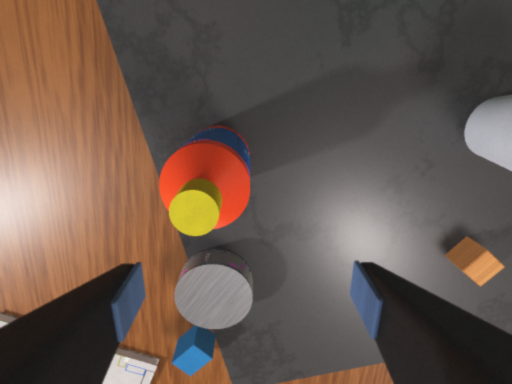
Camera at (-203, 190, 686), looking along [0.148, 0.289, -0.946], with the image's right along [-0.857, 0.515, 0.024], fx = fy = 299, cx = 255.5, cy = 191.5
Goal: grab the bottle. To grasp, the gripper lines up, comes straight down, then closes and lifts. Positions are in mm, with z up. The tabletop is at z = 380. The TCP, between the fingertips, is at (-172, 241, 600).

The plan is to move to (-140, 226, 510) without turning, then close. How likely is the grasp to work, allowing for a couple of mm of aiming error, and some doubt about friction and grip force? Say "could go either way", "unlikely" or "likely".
likely
